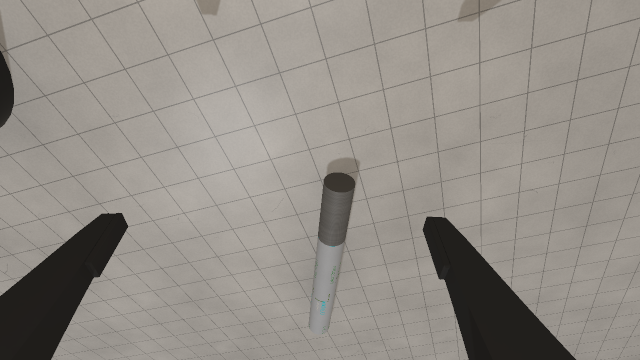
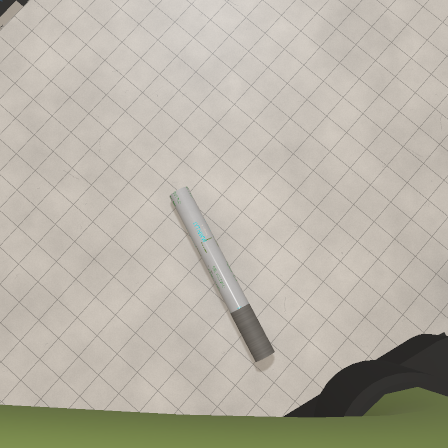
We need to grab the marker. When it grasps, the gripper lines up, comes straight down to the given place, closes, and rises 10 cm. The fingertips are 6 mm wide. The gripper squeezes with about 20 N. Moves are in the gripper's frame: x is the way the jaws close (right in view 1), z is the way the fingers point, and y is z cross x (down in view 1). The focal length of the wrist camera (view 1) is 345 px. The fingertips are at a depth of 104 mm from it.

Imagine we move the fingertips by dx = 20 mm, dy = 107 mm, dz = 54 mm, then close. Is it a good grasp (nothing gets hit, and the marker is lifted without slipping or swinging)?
No.

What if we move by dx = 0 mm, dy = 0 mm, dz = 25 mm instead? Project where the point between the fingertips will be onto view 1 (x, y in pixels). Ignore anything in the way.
(282, 170)

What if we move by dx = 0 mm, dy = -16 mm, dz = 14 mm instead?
(278, 151)

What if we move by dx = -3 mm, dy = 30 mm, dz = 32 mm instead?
(278, 216)

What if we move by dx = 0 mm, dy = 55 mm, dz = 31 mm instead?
(288, 255)

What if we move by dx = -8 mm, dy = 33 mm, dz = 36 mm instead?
(269, 213)

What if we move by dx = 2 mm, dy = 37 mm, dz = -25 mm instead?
(283, 359)

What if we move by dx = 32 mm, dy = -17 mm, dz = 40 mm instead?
(370, 108)

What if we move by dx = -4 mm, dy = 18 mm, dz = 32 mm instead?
(275, 195)
